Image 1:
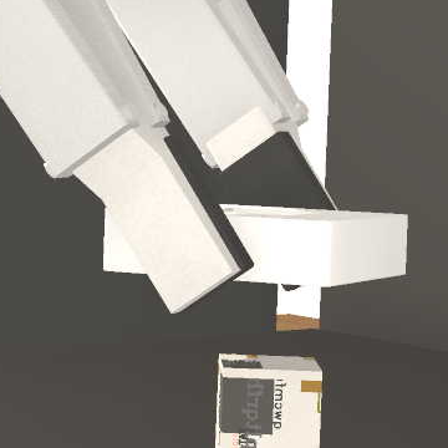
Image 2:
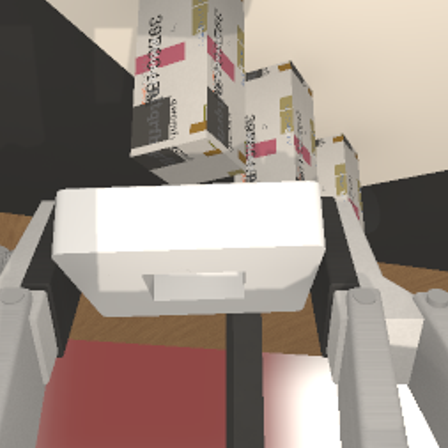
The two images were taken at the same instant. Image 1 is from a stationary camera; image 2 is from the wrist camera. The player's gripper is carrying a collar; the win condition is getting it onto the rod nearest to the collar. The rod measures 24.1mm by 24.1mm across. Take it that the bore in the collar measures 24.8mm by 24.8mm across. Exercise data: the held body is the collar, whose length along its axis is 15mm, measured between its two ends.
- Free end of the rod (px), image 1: x=269, y=362
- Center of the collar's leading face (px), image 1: x=257, y=272
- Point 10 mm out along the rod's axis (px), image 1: x=271, y=322
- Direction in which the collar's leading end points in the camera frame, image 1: [-0.04, 1.00, 0.01]
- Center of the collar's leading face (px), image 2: x=195, y=231
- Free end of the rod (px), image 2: x=189, y=165
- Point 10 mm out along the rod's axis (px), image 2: x=189, y=197
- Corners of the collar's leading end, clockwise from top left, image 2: x=53, y=188, x=321, y=179, x=298, y=262, x=106, y=268
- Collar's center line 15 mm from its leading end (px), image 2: x=196, y=286
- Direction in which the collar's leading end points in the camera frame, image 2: [-0.03, -0.93, 0.36]
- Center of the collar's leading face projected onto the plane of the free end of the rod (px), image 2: x=196, y=156
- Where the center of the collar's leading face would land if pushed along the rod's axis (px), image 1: x=253, y=359

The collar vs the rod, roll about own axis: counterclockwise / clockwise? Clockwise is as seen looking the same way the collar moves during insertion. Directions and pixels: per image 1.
Clockwise

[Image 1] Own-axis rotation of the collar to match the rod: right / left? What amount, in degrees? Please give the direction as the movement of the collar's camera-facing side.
Right, 26.1 deg

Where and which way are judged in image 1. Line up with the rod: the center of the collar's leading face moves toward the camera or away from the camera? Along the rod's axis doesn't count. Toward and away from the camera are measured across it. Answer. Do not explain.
Toward

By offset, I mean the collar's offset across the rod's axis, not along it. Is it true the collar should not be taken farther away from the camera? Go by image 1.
Yes

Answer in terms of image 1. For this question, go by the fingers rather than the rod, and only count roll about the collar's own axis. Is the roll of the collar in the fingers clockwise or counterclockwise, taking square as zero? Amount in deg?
Counterclockwise, 1.6 deg

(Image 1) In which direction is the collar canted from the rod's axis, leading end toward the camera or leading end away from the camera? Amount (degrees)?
Toward, 1.7 deg

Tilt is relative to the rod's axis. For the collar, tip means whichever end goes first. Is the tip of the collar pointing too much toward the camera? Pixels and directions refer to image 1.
Yes

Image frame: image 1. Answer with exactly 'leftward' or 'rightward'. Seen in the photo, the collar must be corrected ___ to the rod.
rightward

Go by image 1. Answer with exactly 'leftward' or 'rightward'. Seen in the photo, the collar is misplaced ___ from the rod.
leftward

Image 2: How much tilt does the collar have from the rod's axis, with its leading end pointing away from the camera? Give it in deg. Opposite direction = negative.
0.9
